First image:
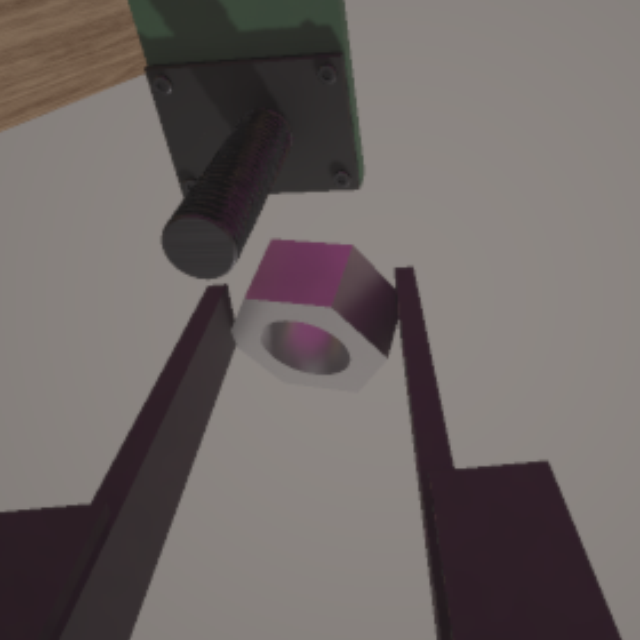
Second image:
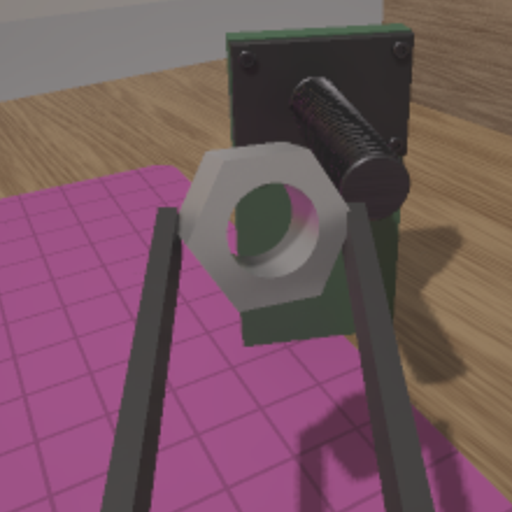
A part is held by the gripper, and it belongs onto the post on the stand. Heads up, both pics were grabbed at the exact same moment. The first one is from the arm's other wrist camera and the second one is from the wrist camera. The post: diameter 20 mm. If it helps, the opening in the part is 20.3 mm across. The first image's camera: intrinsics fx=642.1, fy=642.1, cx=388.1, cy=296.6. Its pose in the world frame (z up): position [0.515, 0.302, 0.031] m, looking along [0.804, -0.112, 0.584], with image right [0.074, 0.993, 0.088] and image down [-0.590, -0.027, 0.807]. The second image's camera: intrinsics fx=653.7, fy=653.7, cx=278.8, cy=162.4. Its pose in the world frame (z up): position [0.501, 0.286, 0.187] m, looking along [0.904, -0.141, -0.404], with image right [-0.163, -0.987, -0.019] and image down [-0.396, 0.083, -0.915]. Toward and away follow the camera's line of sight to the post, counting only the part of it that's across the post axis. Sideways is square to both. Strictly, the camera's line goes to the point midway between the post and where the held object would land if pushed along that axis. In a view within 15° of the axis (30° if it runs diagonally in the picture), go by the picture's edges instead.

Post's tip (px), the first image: (198, 249)
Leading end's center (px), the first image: (326, 289)
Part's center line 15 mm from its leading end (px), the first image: (307, 341)
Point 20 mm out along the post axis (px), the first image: (171, 296)
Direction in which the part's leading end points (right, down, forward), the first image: [0.22, -0.77, 0.60]
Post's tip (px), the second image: (375, 189)
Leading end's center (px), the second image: (251, 214)
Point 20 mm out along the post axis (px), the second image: (401, 226)
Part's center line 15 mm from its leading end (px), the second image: (271, 228)
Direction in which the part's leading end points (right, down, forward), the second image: [-0.32, -0.13, 0.94]
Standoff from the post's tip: 13.8 mm
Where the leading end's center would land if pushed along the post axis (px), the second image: (244, 188)
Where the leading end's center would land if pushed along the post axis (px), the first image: (335, 257)

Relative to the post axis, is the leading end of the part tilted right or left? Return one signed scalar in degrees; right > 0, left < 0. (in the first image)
1

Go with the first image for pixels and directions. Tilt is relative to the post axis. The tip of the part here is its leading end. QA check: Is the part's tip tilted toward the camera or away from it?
The tip is tilted 18° toward the camera.

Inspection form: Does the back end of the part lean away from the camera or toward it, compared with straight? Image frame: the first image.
The back end leans 18° away from the camera.
